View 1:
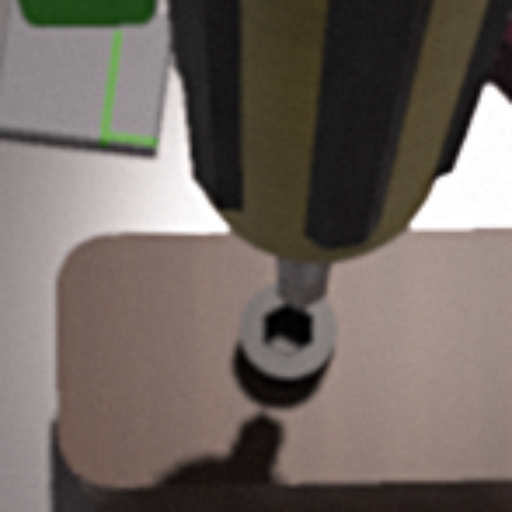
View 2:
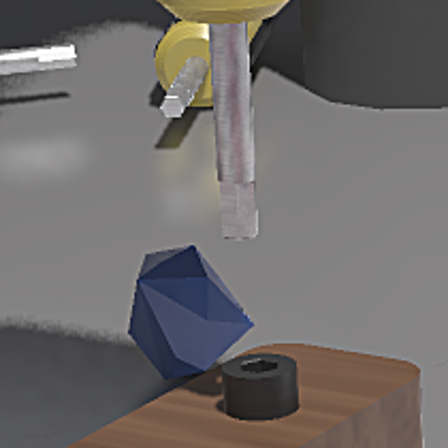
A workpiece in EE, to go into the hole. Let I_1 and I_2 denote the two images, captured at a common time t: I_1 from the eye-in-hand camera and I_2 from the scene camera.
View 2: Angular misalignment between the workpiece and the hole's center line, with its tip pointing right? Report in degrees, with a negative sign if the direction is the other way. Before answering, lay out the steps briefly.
Tip at (240, 235)
30 mm back along its center line: (229, 62)
If it were straight, that would be at (229, 62)
The difference has a component of 0.0 px left
At about 6.13 px/mm, that's 0.0 / 6.13 = 0.0 mm
Its back end leans asin(0.0 / 30) = 0° that way
Answer: 0
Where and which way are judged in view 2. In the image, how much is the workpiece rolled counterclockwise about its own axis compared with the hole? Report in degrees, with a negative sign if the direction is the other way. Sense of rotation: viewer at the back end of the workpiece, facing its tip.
0
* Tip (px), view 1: (301, 284)
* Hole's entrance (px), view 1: (288, 328)
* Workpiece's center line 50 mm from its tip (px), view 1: (321, 95)
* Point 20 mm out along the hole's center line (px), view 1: (292, 280)
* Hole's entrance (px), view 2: (259, 365)
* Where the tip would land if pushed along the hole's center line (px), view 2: (248, 365)
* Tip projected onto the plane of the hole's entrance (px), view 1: (295, 340)
